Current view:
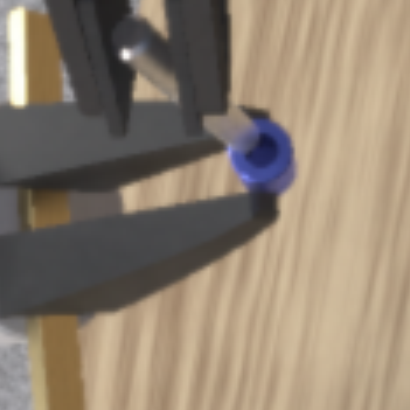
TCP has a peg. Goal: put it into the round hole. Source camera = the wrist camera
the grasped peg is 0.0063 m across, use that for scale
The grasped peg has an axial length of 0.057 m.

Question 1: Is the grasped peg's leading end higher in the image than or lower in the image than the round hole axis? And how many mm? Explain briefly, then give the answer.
Tip at [244, 137], round hole at [261, 150]
Gap along the axis ≈ 0.6 mm
Pushed straight in, it lands at [244, 137]
Its miss has a component of 12.6 px toward the top of the picture
Scale that way ≈ 5.29 px/mm
Offset = 12.6 / 5.29 = 2.4 mm
Final answer: Higher, 2.4 mm
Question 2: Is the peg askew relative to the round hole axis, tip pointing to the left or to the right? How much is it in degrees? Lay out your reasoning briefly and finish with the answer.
Tip at [244, 137]
50 mm back along its center line: [146, 50]
If it were straight, that would be at [216, 66]
The difference has a component of 70.9 px to the left
At about 7.23 px/mm, that's 70.9 / 7.23 = 9.8 mm
Its rear end leans asin(9.8 / 50) = 11° that way, so its tip points to the right
Final answer: Right, 11°
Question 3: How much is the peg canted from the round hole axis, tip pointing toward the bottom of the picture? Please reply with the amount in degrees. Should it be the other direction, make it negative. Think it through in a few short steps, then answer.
Tip at [244, 137]
50 mm back along its center line: [146, 50]
If it were straight, that would be at [216, 66]
The difference has a component of 18.9 px toward the top of the picture
At about 7.04 px/mm, that's 18.9 / 7.04 = 2.7 mm
Its rear end leans asin(2.7 / 50) = 3° that way, so its tip points toward the bottom of the picture
Final answer: 3
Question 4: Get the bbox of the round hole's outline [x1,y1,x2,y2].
[243, 133, 278, 167]
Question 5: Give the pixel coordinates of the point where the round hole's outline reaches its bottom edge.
[261, 167]
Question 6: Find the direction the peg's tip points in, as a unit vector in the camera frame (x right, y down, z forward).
[0.19, 0.19, 0.96]
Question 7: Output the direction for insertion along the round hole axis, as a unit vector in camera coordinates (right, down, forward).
[-0.01, 0.14, 0.99]
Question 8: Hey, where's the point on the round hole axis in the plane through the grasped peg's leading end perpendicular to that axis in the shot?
[261, 149]
